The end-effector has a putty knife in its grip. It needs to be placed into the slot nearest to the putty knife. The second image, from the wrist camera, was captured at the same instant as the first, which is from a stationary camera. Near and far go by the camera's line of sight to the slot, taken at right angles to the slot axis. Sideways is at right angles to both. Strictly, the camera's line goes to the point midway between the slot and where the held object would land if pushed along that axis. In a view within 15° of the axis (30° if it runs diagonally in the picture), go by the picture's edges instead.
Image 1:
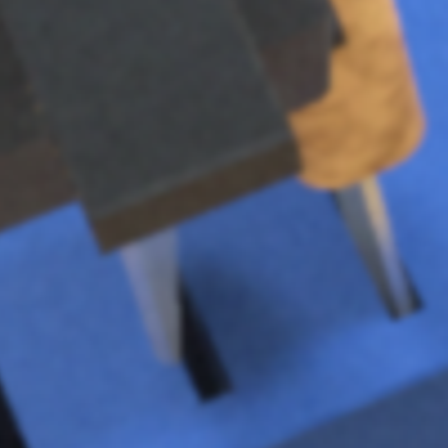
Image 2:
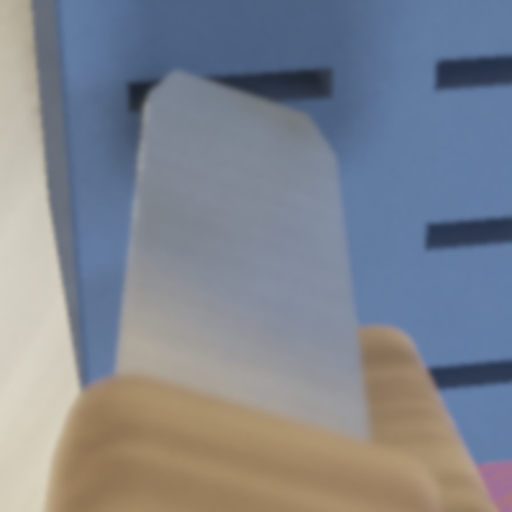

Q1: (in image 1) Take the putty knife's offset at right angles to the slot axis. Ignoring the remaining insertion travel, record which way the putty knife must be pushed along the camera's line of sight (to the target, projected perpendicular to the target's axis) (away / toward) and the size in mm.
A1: Toward, 1 mm

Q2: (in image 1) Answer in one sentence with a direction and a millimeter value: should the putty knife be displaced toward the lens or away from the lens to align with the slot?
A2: It should be displaced 1 mm toward the lens.

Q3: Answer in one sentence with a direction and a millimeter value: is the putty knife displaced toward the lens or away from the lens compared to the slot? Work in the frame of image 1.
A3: It is displaced 1 mm away from the lens.

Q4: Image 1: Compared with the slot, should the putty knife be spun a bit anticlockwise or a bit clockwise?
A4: anticlockwise

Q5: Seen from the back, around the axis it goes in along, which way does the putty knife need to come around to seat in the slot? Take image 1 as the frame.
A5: Counterclockwise

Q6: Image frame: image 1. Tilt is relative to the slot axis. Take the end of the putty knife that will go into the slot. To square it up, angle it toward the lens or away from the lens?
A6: Toward the lens

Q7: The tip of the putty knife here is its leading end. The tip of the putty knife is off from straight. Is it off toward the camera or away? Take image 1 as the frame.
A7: away
